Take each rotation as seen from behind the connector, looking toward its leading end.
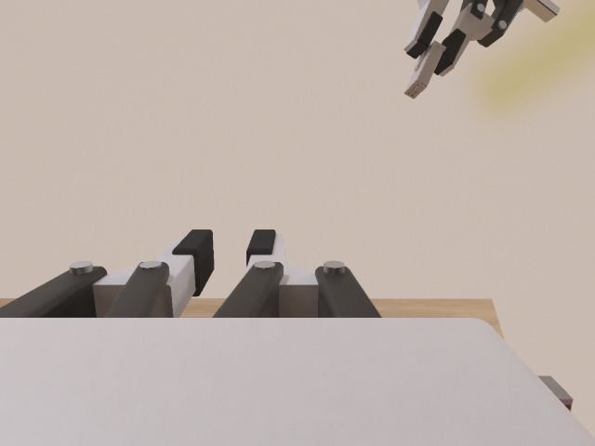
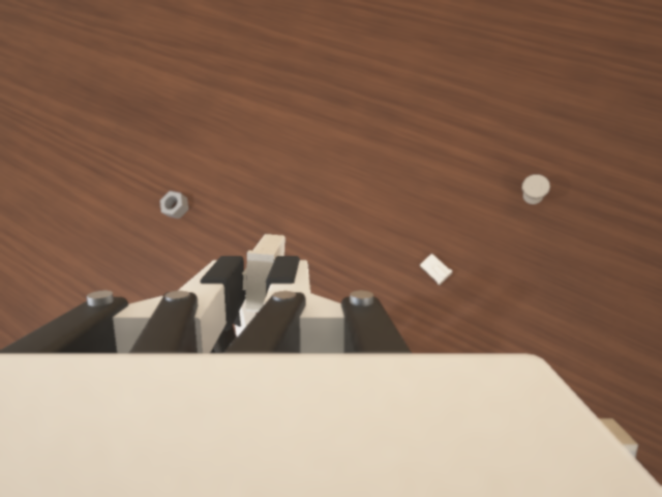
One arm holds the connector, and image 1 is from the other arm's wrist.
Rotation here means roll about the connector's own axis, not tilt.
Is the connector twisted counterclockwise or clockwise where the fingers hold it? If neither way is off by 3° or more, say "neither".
clockwise
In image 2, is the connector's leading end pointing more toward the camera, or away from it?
away
